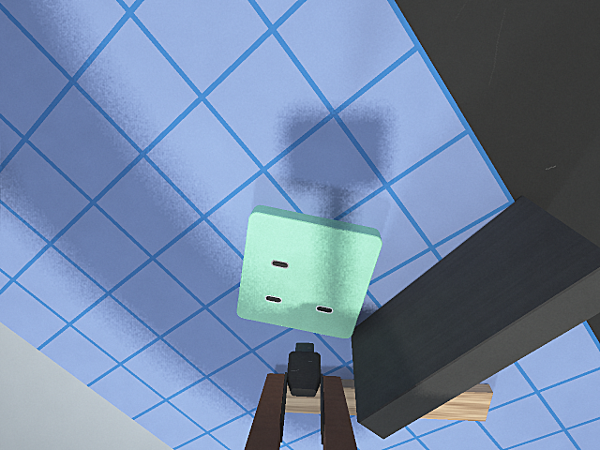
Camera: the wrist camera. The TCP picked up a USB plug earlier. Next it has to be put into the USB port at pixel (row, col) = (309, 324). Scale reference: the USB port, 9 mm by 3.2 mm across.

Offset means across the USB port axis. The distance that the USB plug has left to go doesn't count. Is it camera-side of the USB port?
Yes.
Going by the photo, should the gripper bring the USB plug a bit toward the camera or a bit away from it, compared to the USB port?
A bit away from the camera, 16 mm.
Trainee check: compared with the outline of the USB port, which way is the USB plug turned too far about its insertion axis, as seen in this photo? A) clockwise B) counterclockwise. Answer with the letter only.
B
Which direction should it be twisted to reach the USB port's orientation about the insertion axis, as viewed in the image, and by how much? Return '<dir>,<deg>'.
clockwise,9
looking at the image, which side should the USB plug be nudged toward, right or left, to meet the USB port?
right
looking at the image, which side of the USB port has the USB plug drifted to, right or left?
left
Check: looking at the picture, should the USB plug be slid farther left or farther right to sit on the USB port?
Farther right
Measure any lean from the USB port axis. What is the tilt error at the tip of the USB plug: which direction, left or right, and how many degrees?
Left, 3°
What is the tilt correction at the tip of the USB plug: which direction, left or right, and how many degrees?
Right, 3°
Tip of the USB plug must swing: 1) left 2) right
2
